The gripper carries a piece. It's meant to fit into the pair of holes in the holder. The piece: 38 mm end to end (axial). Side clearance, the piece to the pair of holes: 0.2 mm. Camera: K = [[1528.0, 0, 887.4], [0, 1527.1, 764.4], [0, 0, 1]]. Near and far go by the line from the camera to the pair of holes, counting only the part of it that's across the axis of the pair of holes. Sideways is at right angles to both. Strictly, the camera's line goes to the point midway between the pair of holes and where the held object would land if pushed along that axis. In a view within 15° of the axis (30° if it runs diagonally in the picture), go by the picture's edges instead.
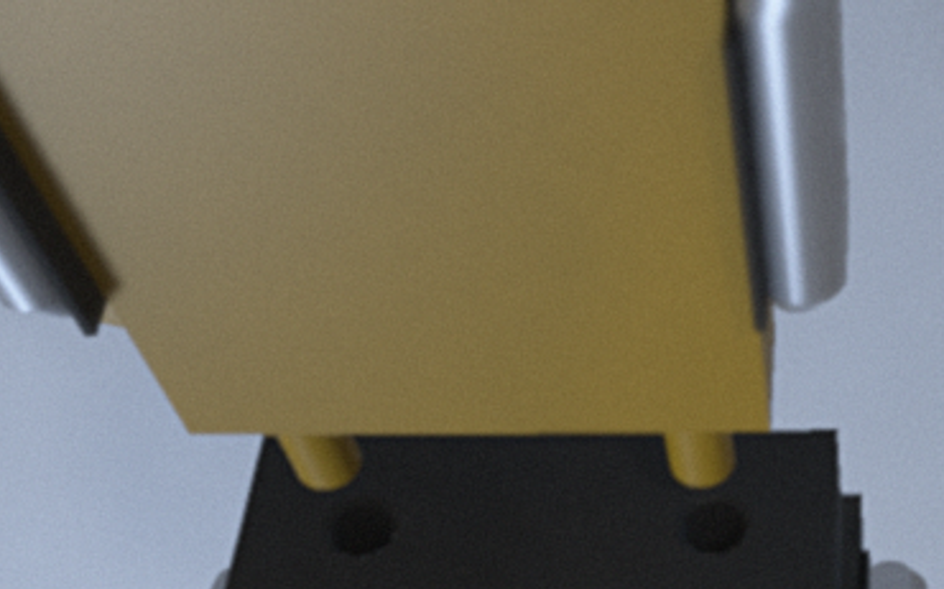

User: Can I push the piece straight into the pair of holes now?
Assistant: Yes. It's lined up and straight, so slide it straight in.
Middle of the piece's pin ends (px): [518, 468]
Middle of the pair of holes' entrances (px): [537, 524]
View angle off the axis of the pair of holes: 40°
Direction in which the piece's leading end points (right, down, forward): [0.01, 0.48, 0.88]
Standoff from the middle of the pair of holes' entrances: 6.0 mm
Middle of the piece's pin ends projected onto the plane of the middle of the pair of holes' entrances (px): [537, 524]
